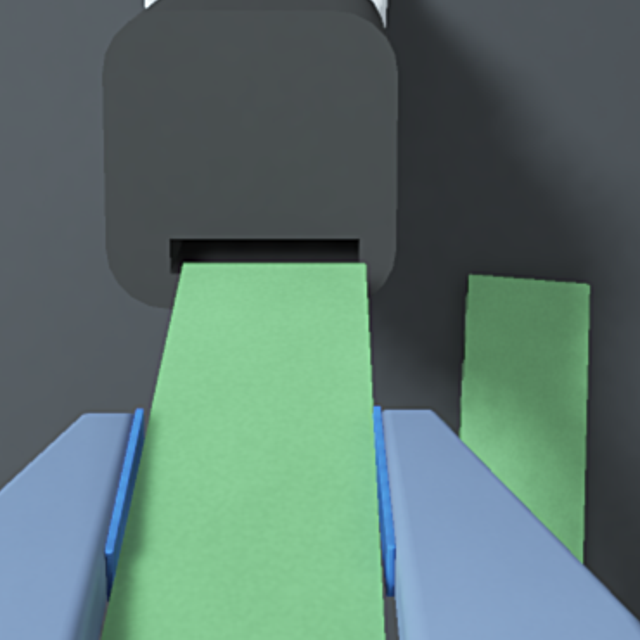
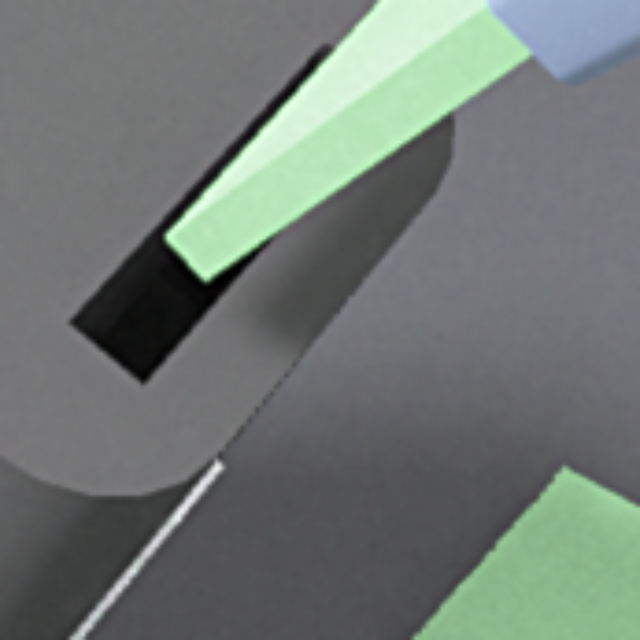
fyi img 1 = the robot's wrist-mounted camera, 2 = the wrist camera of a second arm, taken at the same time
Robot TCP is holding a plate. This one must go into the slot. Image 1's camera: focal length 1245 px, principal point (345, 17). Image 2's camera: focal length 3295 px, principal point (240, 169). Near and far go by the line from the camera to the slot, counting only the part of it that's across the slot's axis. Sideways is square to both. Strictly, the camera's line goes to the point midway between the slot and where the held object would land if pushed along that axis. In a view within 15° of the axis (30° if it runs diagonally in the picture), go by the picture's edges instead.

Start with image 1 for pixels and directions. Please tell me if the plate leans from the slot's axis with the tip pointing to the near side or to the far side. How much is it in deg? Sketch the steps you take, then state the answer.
Tip at (274, 272)
50 mm back along its center line: (254, 519)
If it were straight, that would be at (254, 431)
The difference has a component of 91.7 px to the far side
At about 9.11 px/mm, that's 91.7 / 9.11 = 10.1 mm
Its back end leans asin(10.1 / 50) = 12° that way, so its tip points to the near side
=> 12 degrees to the near side
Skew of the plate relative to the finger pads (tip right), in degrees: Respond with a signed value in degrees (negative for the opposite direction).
1
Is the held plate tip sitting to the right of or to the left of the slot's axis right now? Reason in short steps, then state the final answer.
Tip at (274, 272), slot at (265, 256)
Gap along the axis ≈ 7.0 mm
Pushed straight in, it lands at (276, 257)
Its miss has a component of 11.6 px right
Scale that way ≈ 6.74 px/mm
Offset = 11.6 / 6.74 = 1.7 mm
=> Right
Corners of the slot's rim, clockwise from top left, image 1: (169, 238), (360, 238), (359, 273), (170, 273)
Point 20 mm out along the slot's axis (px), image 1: (257, 303)
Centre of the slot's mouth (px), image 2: (239, 205)
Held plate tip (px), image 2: (305, 124)
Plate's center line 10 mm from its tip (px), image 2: (407, 50)
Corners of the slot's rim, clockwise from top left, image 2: (325, 41), (395, 98), (143, 386), (66, 322)
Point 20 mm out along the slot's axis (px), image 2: (384, 6)
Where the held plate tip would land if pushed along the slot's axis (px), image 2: (257, 190)
